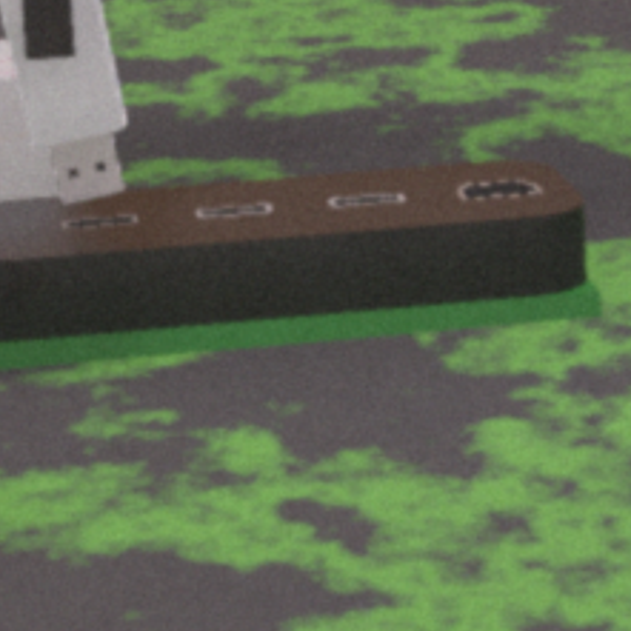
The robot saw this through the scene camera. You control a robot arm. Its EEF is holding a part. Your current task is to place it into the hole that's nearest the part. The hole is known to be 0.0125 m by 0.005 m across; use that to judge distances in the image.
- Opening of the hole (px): (99, 222)
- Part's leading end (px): (93, 196)
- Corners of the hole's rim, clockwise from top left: (67, 221), (131, 216), (133, 222), (67, 227)
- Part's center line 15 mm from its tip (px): (76, 120)
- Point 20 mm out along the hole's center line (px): (93, 118)
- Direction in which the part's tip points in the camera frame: [0.21, 0.97, 0.08]
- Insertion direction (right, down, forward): [0.05, 1.00, 0.07]
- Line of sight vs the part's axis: 78°
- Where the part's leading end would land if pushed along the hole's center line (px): (95, 225)
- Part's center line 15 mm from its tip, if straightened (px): (88, 118)
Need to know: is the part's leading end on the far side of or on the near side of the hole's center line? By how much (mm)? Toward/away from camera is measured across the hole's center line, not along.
Can't tell exactly from this view: probably between 8.0 mm to the near side and 2.0 mm to the far side. A closer look or another angle would help.
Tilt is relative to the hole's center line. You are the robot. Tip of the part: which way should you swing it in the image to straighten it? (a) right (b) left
b
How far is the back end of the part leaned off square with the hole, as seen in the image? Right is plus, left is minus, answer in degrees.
-9°
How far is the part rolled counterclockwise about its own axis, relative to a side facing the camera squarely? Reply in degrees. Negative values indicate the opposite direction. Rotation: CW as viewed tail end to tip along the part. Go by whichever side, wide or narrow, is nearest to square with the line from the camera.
-2
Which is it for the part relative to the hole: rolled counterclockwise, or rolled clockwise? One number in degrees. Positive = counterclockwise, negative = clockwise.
-1
